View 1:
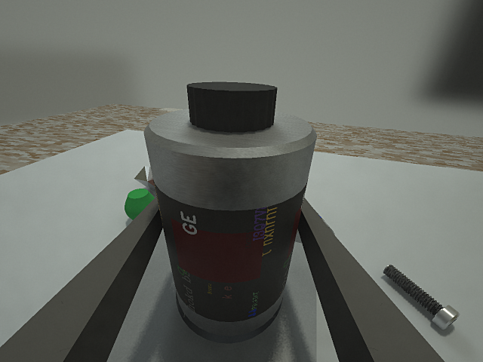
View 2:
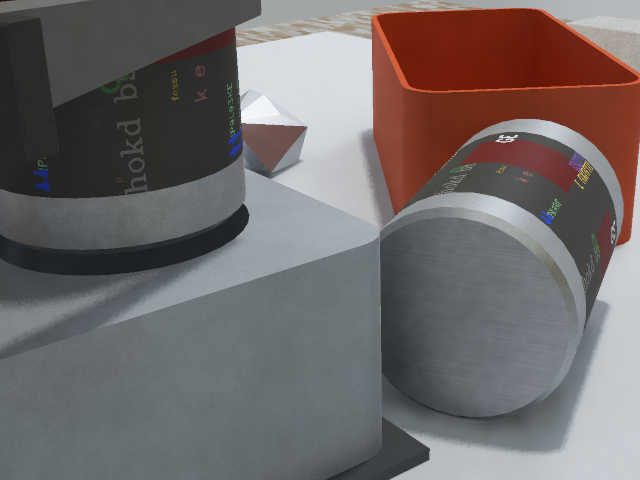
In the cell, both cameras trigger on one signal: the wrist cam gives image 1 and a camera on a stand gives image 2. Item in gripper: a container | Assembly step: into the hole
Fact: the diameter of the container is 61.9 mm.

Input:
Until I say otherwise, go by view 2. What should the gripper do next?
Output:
It's lined up and straight, so slide it straight in.
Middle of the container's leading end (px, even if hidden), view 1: (231, 278)
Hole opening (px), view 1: (230, 282)
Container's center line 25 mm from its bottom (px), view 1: (231, 248)
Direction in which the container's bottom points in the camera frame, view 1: [-0.03, 0.87, 0.49]
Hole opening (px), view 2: (122, 223)
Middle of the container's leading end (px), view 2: (121, 208)
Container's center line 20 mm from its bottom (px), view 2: (111, 130)
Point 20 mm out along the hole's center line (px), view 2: (113, 145)
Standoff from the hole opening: 4 mm
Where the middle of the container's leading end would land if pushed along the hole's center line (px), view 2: (123, 223)
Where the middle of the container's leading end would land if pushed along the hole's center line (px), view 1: (231, 282)
